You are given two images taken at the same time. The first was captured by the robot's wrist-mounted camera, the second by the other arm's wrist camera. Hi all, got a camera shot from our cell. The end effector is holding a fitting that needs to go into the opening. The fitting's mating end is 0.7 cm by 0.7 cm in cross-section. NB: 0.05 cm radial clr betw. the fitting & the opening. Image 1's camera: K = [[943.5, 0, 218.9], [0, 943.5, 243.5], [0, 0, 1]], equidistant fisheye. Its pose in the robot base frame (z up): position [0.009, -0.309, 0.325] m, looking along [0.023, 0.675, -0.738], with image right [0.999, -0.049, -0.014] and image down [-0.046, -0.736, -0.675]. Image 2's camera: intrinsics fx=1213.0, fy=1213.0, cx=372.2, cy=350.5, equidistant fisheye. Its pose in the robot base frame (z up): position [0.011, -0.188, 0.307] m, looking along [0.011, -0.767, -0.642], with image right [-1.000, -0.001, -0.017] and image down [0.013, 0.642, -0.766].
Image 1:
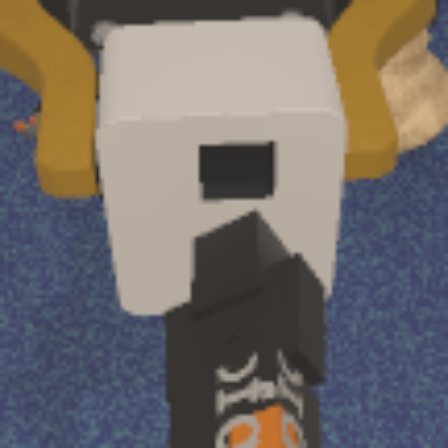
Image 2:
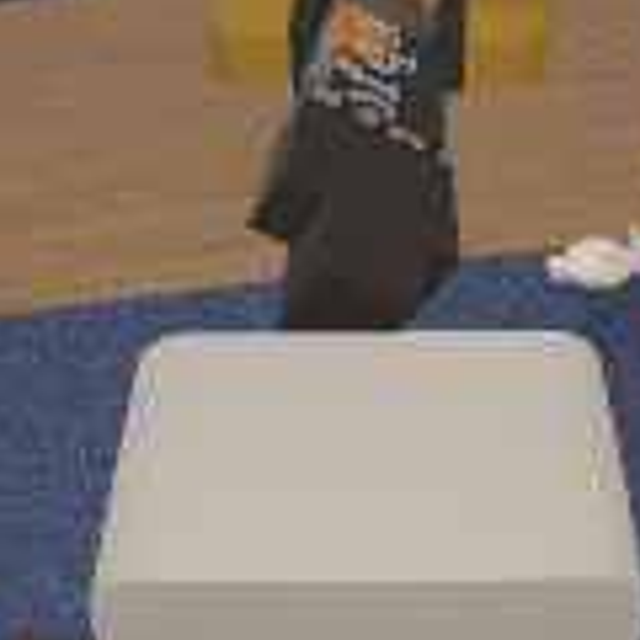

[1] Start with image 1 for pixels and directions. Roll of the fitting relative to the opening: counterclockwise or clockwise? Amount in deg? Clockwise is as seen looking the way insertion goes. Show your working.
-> Across its tip, its midline runs from [213, 259] to [275, 231]
Matched to the opening, that would run from [207, 246] to [280, 245]
So it's rolled about 31° counterclockwise
Final answer: counterclockwise, 31 degrees

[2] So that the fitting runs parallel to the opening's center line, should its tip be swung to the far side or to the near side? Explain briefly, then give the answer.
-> If it were straight, the fitting would be seen about 47° from end-on
It's seen about 42° from end-on
Its tail end leans 47 - 42 = 5° to the near side, so its tip points to the far side
Final answer: near side

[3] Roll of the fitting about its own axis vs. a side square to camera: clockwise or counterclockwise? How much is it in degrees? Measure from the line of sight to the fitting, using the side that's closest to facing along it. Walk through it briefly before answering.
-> Across its tip, its midline runs from [213, 259] to [275, 231]
Square to the camera, that would run from [207, 246] to [280, 245]
So it's rolled about 30° counterclockwise
Final answer: counterclockwise, 30 degrees

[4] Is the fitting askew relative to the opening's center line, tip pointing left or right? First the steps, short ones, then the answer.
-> Tip at [243, 245]
20 mm back along its center line: [245, 409]
If it were straight, that would be at [259, 421]
The difference has a component of 12.7 px left
At about 12.23 px/mm, that's 12.7 / 12.23 = 1.0 mm
Its tail end leans asin(1.0 / 20) = 3° that way, so its tip points right
Final answer: right

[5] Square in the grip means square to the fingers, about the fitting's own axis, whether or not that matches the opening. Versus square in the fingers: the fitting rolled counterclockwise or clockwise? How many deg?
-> counterclockwise, 31 degrees
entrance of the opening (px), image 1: [237, 172]
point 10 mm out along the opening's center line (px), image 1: [244, 241]
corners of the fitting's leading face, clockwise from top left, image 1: [193, 236], [256, 207], [292, 254], [231, 281]
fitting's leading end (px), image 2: [347, 320]
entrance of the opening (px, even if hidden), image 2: [343, 435]
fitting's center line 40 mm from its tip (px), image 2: [379, 6]
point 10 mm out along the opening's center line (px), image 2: [346, 324]
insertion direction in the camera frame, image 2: [0.00, 0.65, -0.76]
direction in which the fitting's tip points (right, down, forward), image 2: [-0.06, 0.72, -0.69]
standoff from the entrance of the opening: 10.5 mm
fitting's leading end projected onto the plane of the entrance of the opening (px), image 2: [344, 436]
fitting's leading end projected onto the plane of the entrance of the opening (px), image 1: [237, 172]
